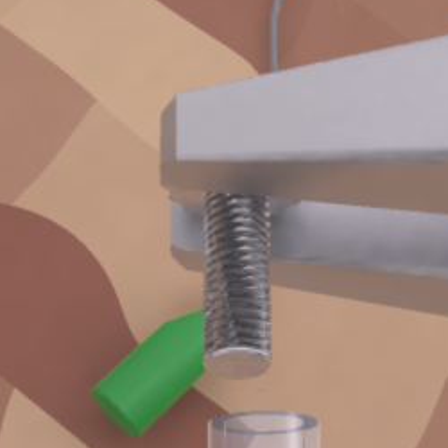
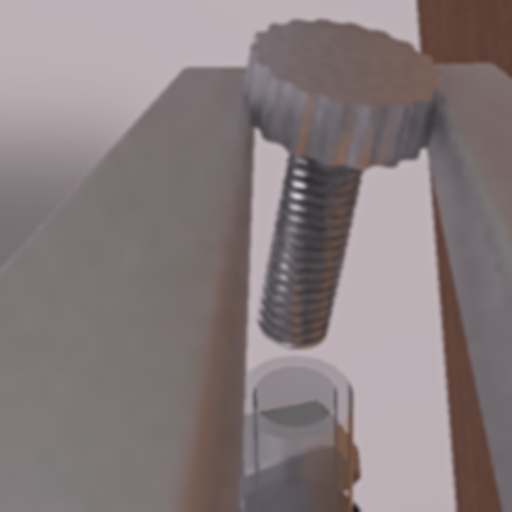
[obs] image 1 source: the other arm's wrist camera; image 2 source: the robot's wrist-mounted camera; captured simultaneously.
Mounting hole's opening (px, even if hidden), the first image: (263, 423)
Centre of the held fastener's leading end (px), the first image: (237, 366)
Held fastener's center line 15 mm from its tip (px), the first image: (236, 216)
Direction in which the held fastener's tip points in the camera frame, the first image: [0.00, 0.93, -0.37]
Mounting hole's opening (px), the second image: (295, 395)
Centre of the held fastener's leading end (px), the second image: (292, 326)
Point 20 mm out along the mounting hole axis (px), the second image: (291, 177)
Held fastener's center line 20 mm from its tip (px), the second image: (337, 107)
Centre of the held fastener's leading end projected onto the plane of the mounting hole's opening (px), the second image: (292, 376)
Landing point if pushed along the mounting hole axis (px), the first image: (237, 422)
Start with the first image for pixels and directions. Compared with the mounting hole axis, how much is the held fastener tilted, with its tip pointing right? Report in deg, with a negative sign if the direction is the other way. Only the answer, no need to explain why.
+0.2
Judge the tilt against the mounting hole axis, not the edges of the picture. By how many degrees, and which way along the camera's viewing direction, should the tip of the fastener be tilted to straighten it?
10.5° away from the camera
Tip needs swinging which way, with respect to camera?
Away from the camera.
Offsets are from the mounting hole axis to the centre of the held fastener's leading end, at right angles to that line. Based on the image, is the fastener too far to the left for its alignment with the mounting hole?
Yes
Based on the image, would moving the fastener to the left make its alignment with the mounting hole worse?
Yes
